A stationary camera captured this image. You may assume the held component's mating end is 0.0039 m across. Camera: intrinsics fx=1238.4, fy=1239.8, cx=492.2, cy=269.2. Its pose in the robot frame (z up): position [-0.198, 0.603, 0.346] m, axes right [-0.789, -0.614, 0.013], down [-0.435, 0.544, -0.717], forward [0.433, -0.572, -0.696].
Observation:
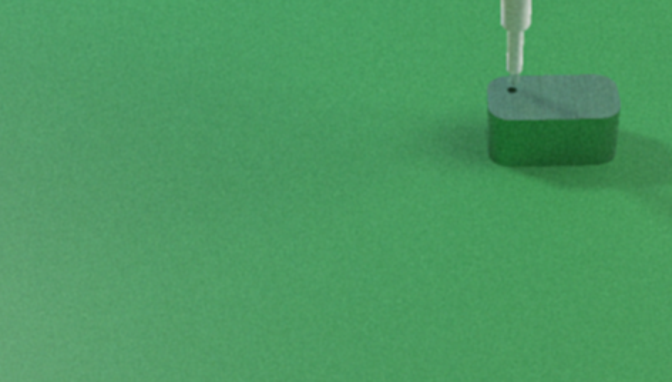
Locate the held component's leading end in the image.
(514, 81)
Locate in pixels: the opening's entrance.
(512, 90)
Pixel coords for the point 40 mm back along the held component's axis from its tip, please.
(515, 12)
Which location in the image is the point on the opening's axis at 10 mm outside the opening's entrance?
(512, 69)
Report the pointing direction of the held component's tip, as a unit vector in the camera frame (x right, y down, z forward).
[0.00, 0.51, 0.86]
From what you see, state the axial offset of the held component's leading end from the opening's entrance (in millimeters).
3.4 mm
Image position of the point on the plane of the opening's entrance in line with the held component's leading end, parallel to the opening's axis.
(513, 88)
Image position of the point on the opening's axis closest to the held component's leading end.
(512, 82)
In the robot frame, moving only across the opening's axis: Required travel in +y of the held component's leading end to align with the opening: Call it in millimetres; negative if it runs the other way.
1.1
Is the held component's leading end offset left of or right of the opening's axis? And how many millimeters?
Right, 0.7 mm
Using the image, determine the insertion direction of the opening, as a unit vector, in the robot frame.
[0.00, 0.00, -1.00]
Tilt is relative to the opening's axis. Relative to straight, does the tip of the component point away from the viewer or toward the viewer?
away
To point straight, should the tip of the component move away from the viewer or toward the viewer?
toward
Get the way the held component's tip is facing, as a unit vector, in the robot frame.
[0.15, -0.21, -0.97]
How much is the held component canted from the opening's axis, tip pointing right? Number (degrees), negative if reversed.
0
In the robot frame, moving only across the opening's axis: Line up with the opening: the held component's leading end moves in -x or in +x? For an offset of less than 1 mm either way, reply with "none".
none
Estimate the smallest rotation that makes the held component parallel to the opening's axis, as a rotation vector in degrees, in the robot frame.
[12, 9, 0]
